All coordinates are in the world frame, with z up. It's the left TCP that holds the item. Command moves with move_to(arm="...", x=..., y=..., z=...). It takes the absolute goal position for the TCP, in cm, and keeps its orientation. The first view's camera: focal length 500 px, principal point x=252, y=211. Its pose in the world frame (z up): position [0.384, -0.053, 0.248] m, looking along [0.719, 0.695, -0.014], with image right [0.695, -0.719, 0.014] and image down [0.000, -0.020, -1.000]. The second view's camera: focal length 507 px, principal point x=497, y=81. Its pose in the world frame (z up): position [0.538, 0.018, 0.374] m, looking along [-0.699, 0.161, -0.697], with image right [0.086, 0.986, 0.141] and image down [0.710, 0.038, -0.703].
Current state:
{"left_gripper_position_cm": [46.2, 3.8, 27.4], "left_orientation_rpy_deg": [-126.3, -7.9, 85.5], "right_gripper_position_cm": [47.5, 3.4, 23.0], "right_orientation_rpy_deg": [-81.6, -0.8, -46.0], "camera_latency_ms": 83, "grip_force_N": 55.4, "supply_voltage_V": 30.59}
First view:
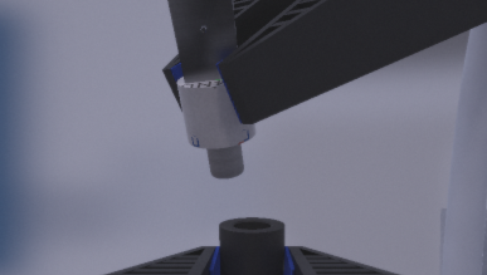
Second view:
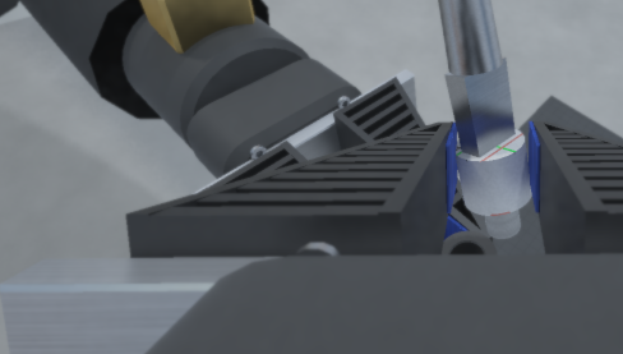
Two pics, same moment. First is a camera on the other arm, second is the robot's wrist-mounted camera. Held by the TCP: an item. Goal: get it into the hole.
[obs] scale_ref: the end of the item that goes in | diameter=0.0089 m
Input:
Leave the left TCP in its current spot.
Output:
move_to(arm="left", x=46.2, y=3.8, z=27.4)
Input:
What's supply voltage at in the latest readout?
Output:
30.59 V
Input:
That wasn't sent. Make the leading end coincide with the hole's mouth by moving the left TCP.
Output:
move_to(arm="left", x=46.3, y=3.0, z=26.0)
